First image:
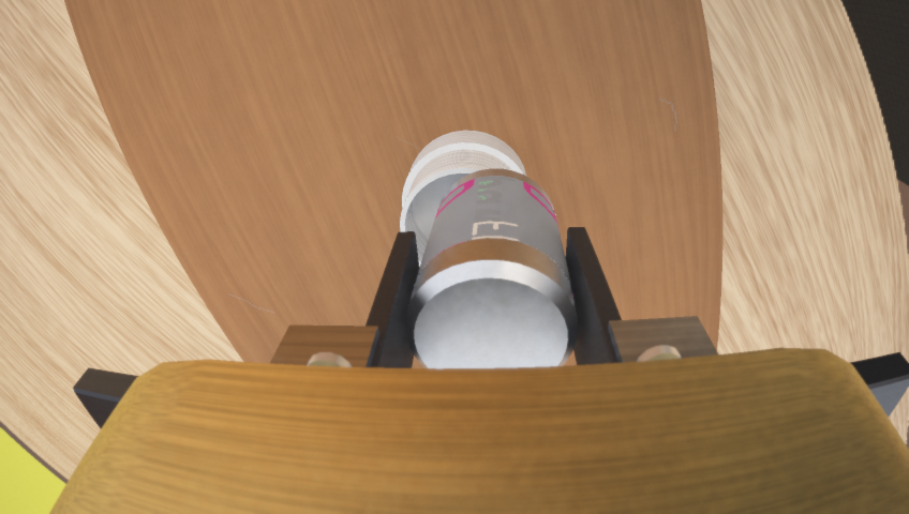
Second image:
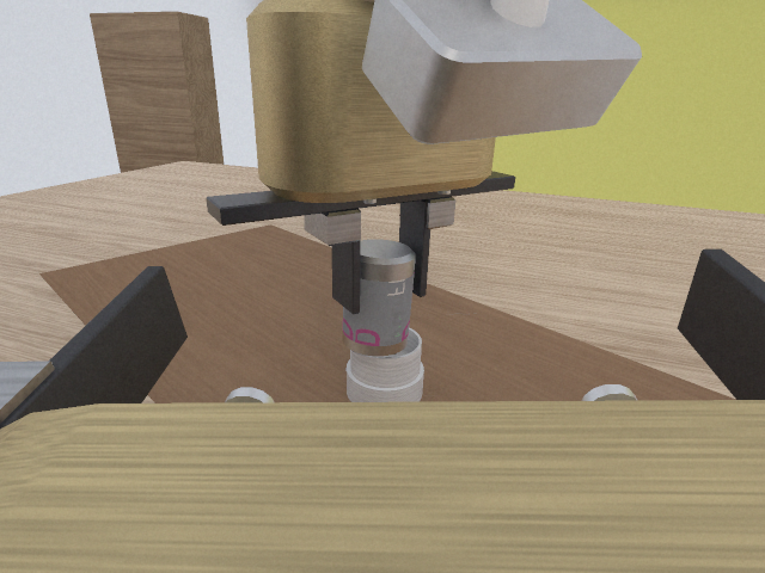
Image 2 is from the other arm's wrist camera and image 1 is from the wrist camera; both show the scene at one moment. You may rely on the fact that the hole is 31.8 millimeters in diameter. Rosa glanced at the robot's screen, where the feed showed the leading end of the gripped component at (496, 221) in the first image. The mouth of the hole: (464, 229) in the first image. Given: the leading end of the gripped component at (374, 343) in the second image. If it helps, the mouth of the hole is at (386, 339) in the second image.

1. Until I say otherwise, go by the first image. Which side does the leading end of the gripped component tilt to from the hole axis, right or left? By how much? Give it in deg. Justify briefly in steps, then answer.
Leading end at (496, 221)
30 mm back along its center line: (493, 288)
If it were straight, that would be at (499, 288)
The difference has a component of 6.0 px left
At about 5.02 px/mm, that's 6.0 / 5.02 = 1.2 mm
Its tail end leans asin(1.2 / 30) = 2° that way, so its leading end points right
=> 2° right

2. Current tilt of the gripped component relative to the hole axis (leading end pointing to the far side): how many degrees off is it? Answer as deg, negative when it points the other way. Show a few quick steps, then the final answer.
Leading end at (496, 221)
30 mm back along its center line: (493, 288)
If it were straight, that would be at (499, 288)
The difference has a component of 0.0 px to the far side
At about 4.14 px/mm, that's 0.0 / 4.14 = 0.0 mm
Its tail end leans asin(0.0 / 30) = 0° that way
=> 0

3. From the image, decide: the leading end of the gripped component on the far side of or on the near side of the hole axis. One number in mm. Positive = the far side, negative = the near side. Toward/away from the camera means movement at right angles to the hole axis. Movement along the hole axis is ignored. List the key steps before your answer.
The first image: leading end at (496, 221), hole at (464, 229)
The second image: leading end at (374, 343), hole at (386, 339)
Let g be the gap along the axis, d the offset away from the first image's camera, and s the offset to the right in the first image
s ≈ 8.2 mm
In the first image it looks -2.7 mm out along the axis: 0.46 g + 0.89 d - 0.07 s = -2.7
In the second image it looks -1.8 mm out along the axis: 0.87 g + 0.43 d - 0.26 s = -1.8
Solving: g = 2.1 mm, d = -3.5 mm
=> -3.5
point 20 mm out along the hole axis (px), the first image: (461, 270)
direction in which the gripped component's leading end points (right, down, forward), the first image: [0.10, -0.51, 0.86]
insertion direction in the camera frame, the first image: [0.06, -0.51, 0.86]
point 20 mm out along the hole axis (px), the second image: (387, 302)
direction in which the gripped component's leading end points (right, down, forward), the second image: [-0.06, 0.92, 0.38]
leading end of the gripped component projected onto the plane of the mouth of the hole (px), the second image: (374, 347)
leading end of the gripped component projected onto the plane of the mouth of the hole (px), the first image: (496, 218)

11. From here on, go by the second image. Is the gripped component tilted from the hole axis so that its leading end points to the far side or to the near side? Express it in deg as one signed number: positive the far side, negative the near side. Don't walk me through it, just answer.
-1

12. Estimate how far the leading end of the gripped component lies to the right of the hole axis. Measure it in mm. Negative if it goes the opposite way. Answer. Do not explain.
-5.3

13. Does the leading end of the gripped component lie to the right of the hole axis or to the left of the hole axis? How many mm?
5.3 mm left
